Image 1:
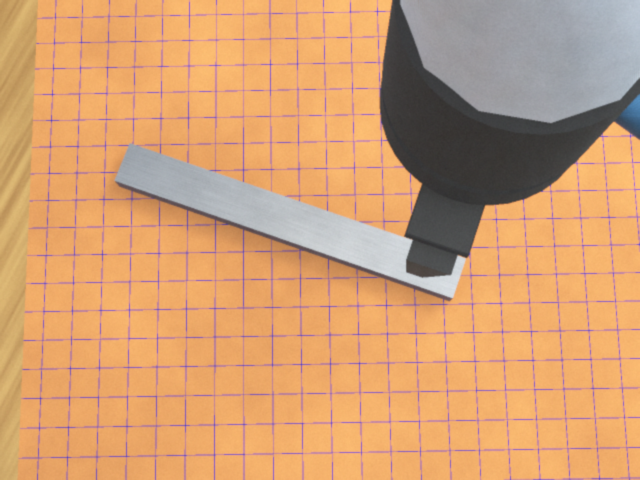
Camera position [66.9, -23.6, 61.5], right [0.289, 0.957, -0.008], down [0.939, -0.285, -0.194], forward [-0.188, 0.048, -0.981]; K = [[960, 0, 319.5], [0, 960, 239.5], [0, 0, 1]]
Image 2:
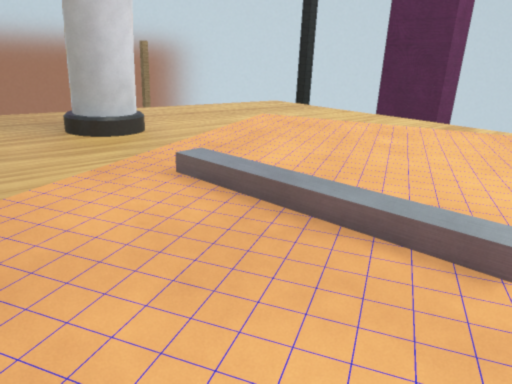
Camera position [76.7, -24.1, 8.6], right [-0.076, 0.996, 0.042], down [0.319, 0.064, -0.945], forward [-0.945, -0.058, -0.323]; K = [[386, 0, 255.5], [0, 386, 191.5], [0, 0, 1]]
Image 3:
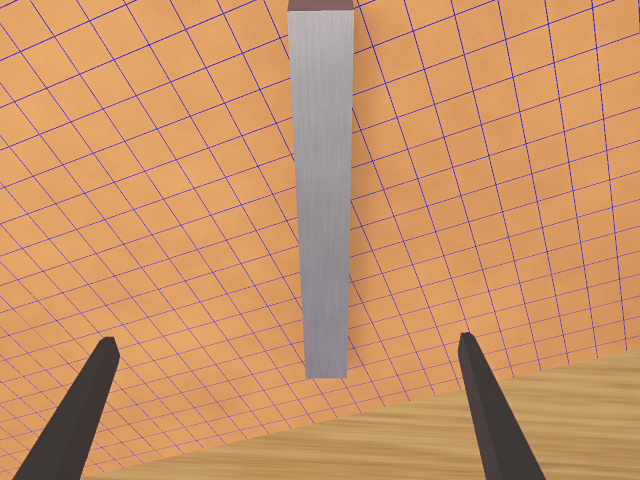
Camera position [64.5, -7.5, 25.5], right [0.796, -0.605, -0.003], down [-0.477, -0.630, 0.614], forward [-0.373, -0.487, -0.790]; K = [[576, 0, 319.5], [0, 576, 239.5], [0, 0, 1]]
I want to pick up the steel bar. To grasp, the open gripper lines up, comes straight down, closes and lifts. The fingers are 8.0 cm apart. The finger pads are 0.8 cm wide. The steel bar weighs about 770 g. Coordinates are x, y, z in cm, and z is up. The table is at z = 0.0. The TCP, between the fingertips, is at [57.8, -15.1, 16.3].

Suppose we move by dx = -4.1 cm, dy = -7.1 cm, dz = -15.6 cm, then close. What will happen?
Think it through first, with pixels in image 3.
Open fingertips: [251, 228] and [401, 225]
Their height above the table: 0.7 cm
Way in: clear.
The fingers overlap it by 0.9 cm from their tips.
Width at the pads: 2.6 cm
Once gripped, the pads press on it head-on.
Weight: about 770 g
Center of mass: [324, 228], 0.0 cm horizontally from the middle of where it's gripped
The pads can hold that.
Answer: It's held firmly, and lifts cleanly.
